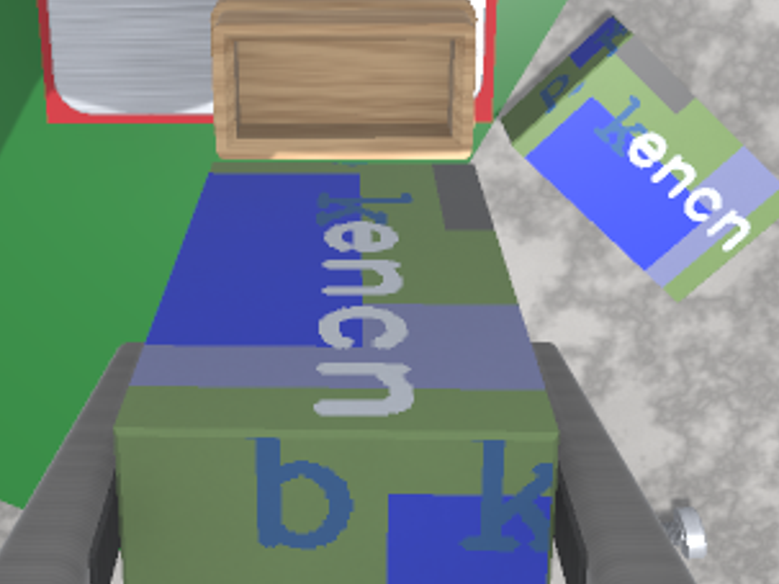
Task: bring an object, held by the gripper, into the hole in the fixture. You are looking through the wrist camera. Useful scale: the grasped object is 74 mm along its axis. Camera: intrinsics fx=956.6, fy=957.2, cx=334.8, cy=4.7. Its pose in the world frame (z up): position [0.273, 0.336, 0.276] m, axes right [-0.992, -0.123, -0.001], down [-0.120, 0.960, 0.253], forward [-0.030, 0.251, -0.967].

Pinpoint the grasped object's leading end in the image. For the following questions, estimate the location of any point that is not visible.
[343, 214]
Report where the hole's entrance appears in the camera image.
[344, 93]
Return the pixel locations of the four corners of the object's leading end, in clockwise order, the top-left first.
[216, 163], [470, 165], [467, 263], [219, 262]
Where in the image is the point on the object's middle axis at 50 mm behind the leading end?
[338, 382]
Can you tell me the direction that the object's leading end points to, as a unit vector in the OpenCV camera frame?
[0.02, -0.22, 0.97]
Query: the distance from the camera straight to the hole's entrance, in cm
21.5 cm
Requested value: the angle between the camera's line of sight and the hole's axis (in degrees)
20 degrees
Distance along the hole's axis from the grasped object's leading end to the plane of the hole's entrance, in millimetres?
44.4 mm
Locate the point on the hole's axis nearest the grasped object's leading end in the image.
[346, 178]
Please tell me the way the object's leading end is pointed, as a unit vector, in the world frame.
[-0.02, 0.03, -1.00]
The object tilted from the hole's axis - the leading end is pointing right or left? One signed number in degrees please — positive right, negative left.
1
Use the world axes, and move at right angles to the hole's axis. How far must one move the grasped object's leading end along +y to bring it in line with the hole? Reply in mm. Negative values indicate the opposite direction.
-7.1
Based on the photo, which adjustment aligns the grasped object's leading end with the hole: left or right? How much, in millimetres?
Right, 0.7 mm
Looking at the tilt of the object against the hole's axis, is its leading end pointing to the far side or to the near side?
Far side
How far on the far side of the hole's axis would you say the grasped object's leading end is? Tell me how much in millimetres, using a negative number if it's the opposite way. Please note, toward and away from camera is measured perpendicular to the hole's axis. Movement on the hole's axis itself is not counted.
7.1
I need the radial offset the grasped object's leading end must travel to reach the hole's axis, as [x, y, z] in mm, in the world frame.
[0.3, -7.1, 0.0]
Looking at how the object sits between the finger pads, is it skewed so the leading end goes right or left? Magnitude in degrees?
Right, 1 degree
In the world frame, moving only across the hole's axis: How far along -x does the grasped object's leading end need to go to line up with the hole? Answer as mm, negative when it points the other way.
-0.3
